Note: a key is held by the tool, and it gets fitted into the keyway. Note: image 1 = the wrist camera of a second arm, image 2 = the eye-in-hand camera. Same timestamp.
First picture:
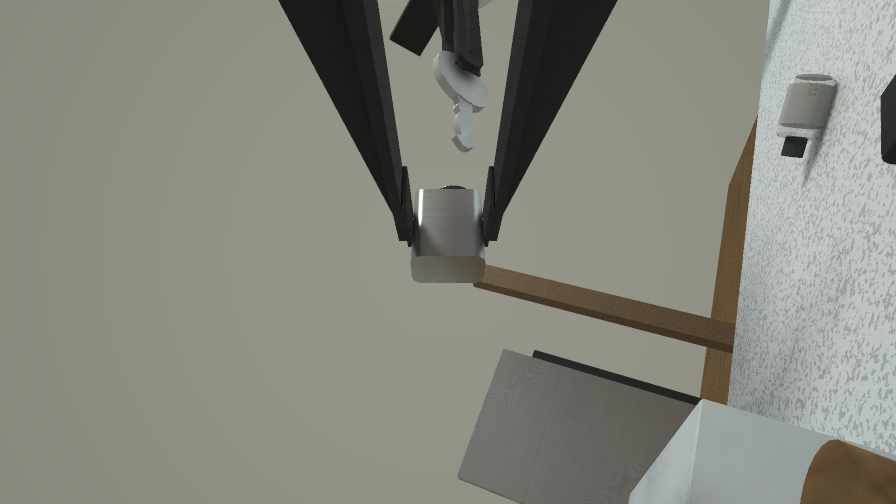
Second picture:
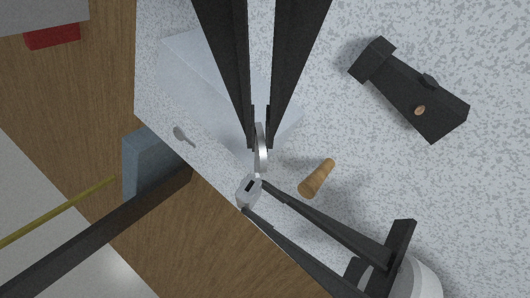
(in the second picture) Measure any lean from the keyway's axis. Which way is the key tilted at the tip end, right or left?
Left

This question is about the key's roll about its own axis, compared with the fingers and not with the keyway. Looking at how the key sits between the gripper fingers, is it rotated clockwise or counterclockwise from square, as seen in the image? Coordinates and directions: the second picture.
Counterclockwise

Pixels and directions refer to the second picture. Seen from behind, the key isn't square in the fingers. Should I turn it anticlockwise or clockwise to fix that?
clockwise

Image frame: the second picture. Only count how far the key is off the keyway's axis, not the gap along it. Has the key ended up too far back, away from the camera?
Yes

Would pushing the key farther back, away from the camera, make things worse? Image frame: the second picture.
Yes

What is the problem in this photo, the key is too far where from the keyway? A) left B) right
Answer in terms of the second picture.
B

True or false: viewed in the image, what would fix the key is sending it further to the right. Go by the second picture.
False

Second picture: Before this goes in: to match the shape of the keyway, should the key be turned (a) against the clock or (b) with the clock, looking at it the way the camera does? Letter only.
b

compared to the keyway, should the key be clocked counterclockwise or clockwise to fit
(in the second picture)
clockwise

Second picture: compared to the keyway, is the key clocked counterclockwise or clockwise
counterclockwise
